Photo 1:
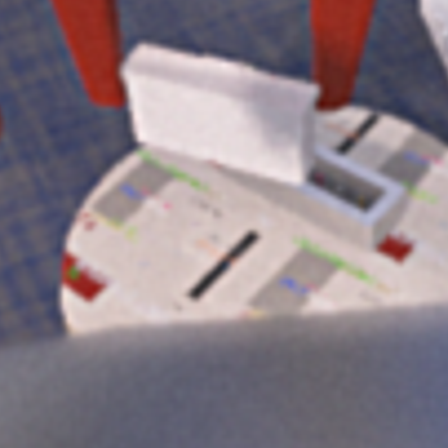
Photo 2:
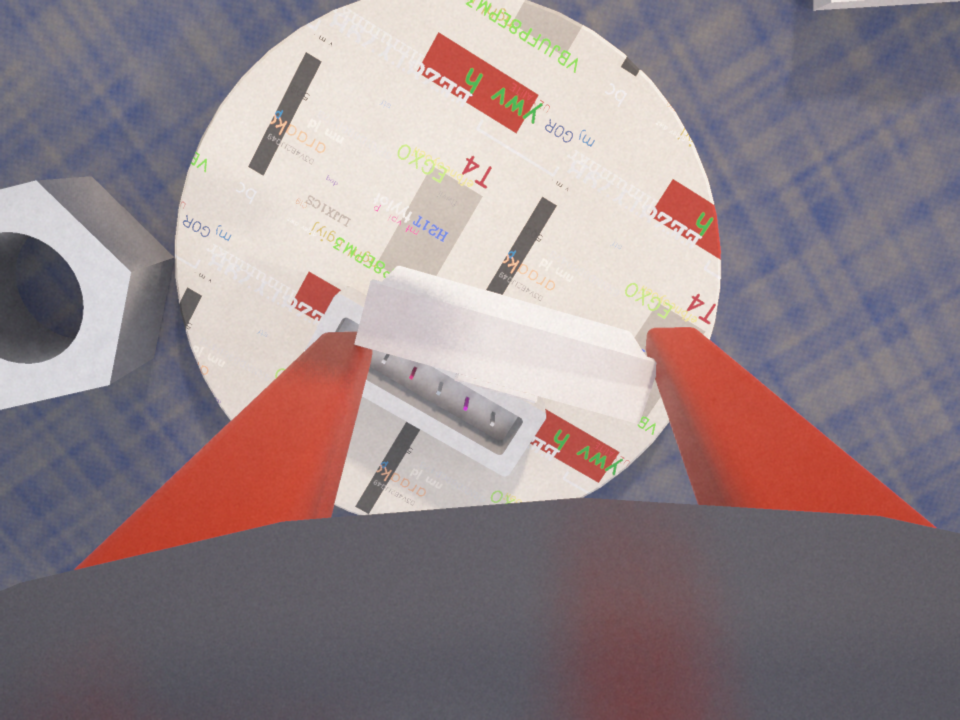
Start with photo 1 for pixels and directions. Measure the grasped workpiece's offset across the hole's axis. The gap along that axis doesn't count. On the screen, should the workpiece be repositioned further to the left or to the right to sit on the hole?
It should be repositioned further to the right.

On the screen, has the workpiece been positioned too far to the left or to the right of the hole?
It has been positioned too far to the left.

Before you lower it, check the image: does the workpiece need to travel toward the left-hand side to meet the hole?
No

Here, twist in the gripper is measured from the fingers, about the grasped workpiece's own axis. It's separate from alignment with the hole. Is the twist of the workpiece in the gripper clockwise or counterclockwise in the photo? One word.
clockwise

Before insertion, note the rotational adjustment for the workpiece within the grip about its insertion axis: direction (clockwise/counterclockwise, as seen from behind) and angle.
Counterclockwise, 17°

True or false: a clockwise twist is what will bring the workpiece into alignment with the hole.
True

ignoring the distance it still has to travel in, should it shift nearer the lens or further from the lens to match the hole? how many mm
further from the lens, 13.6 mm
